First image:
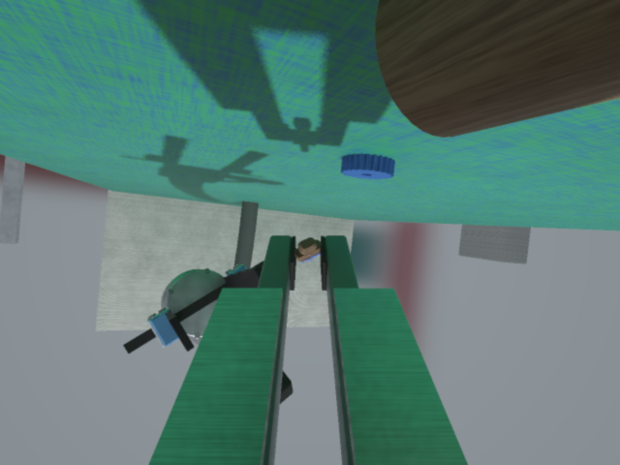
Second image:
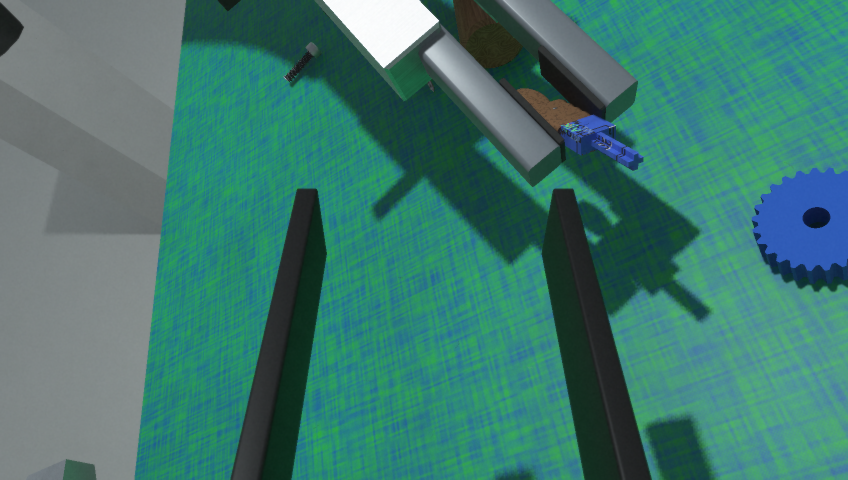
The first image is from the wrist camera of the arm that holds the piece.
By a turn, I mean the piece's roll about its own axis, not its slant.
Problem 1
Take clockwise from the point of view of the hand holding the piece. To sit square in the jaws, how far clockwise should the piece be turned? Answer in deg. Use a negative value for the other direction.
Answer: 25
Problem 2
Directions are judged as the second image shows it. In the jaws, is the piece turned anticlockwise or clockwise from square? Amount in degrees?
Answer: 25° clockwise
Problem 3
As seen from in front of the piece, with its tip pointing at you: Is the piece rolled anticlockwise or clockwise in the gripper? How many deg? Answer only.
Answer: 25° clockwise
